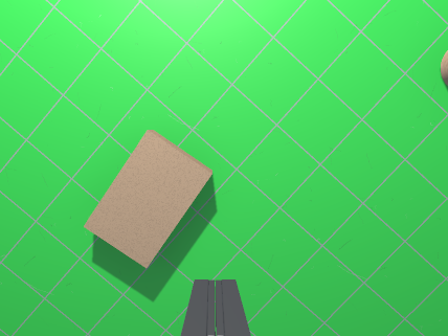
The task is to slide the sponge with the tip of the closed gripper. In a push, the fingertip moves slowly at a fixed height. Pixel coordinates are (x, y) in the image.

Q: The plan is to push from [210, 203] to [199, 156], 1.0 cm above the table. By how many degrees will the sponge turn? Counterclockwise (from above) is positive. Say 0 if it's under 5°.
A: 21
